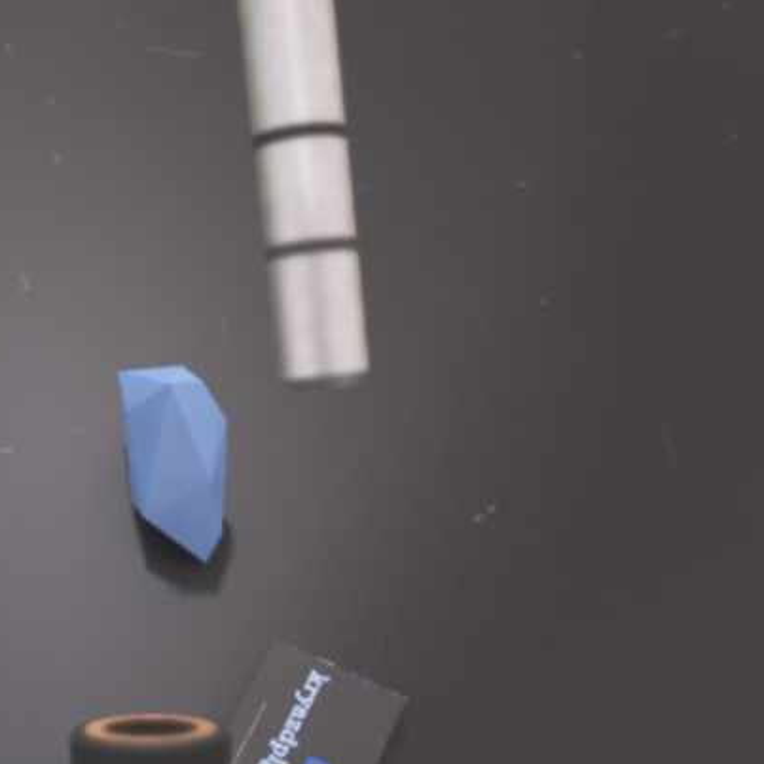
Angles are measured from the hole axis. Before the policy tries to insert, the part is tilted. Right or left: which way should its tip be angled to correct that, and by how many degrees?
Left, 7 degrees
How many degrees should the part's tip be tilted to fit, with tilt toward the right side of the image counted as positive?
-7°
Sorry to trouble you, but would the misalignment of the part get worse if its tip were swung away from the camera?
Yes
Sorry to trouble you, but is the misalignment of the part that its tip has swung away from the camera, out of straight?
Yes
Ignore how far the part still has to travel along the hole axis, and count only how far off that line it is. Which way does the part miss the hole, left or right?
right
